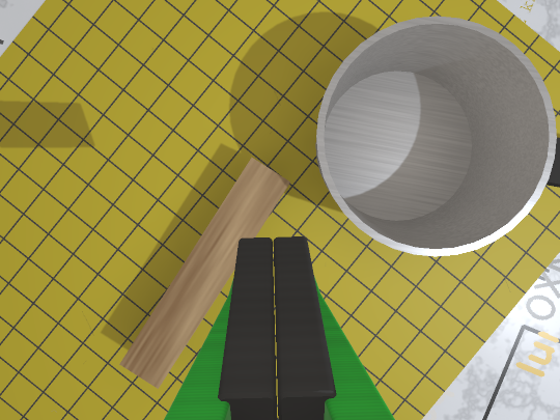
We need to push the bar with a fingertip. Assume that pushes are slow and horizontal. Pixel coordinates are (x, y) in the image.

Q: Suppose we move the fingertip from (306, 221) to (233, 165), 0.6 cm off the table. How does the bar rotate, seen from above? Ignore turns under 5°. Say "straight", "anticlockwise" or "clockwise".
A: anticlockwise
